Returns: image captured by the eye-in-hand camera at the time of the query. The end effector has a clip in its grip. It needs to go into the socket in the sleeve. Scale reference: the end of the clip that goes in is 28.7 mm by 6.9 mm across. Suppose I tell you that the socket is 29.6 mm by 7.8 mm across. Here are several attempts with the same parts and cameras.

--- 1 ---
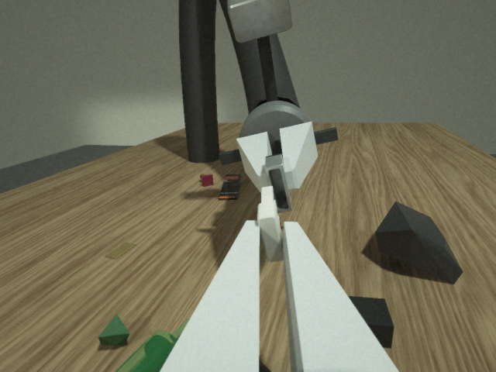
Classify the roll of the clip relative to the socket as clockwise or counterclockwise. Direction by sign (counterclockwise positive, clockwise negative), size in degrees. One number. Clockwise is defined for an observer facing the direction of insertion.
-2
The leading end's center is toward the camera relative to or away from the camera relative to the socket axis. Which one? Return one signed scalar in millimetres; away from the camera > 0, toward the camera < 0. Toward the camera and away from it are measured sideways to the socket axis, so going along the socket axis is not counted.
5.5
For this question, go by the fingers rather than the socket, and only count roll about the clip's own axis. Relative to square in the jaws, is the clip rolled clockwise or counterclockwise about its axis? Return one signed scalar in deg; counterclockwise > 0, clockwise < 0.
13
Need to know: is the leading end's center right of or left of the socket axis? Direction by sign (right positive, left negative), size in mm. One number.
-5.2
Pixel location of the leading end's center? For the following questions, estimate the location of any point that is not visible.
[270, 203]
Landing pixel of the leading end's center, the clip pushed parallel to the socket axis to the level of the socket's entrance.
[270, 197]

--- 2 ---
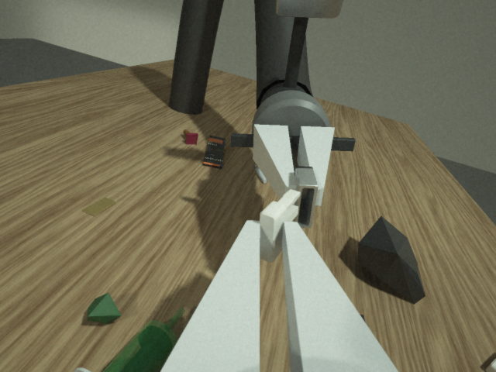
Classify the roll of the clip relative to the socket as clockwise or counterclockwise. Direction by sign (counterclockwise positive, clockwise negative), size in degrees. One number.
1
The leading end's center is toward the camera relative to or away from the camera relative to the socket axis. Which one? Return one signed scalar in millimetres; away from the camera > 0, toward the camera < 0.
-4.9
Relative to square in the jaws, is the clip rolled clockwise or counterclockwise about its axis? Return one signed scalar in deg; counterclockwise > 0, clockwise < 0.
0
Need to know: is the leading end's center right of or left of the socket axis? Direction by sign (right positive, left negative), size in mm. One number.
-7.7
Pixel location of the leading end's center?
[293, 208]
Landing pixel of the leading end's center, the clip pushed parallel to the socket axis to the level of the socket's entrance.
[292, 203]

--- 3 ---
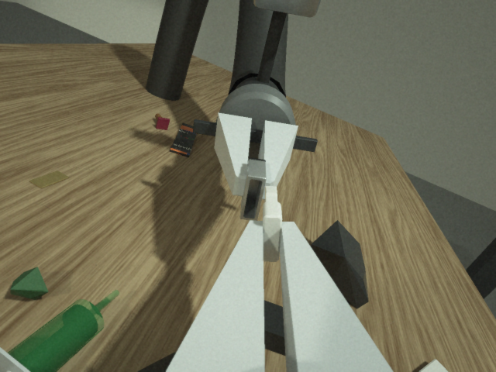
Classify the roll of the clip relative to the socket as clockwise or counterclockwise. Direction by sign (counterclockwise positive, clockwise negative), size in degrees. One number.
8
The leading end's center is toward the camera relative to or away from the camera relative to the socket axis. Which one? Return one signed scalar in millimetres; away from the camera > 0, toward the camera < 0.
2.2
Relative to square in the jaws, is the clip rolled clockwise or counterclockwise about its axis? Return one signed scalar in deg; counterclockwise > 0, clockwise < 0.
0
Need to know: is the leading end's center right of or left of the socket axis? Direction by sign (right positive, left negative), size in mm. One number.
11.0
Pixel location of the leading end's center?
[269, 203]
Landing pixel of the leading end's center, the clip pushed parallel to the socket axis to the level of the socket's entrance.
[269, 202]

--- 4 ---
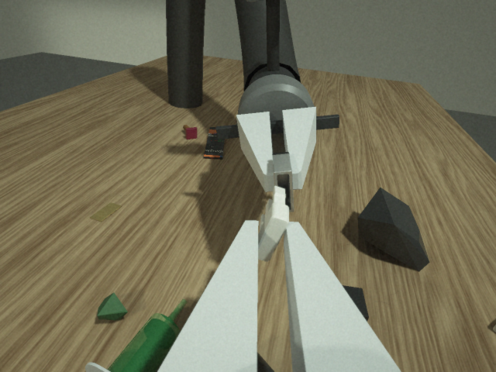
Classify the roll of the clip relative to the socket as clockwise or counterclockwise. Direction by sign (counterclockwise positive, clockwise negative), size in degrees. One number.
-25
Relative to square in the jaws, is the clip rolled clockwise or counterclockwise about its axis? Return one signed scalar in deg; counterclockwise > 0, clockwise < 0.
-17
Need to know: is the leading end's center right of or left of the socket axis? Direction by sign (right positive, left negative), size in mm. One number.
-8.0
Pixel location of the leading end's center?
[272, 203]
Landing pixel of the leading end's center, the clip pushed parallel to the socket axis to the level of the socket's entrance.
[272, 193]

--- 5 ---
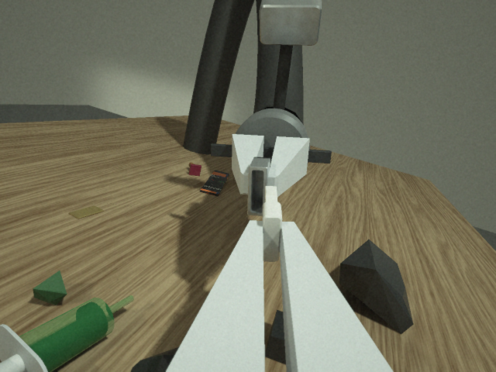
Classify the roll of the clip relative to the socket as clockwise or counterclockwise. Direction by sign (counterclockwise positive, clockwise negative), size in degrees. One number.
0
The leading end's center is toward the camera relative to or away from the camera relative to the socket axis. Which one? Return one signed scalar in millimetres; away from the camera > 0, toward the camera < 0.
3.8
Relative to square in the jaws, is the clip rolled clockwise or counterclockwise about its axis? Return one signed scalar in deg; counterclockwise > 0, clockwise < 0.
0
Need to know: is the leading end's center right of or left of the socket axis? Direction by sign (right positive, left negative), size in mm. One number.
9.8
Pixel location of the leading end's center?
[269, 203]
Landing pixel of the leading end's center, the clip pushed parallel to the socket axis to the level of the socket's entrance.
[270, 201]

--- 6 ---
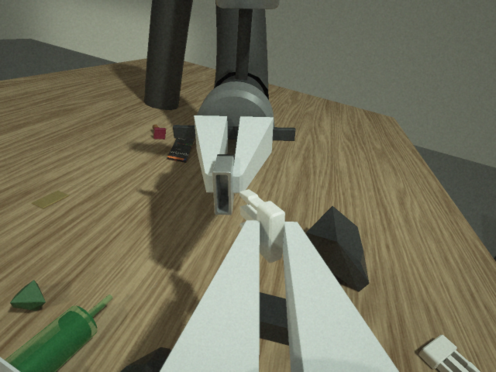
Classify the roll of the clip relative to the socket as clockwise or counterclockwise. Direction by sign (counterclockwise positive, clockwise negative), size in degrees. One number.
0
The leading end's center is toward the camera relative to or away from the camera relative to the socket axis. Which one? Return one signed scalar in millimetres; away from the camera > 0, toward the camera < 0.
0.5
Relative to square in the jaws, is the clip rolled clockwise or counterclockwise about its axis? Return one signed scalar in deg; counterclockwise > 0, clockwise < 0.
1
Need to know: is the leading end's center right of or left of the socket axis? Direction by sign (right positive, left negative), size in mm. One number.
15.2
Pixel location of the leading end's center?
[244, 208]
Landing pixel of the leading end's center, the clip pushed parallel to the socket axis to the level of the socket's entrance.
[245, 198]

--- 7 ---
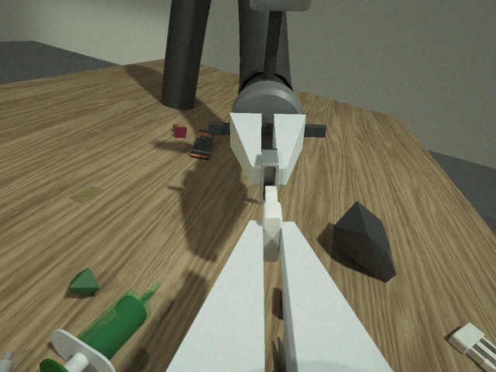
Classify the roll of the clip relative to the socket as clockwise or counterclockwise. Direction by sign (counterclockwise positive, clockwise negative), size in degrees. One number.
0
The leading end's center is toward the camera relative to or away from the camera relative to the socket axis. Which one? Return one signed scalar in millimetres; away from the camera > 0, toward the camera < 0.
0.0
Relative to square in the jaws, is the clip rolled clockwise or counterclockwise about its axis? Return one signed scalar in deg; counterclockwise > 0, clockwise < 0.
0
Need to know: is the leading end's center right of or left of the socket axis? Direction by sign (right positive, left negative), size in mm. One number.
0.0
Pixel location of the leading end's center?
[269, 203]
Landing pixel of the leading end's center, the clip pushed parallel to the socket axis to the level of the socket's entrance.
[269, 185]
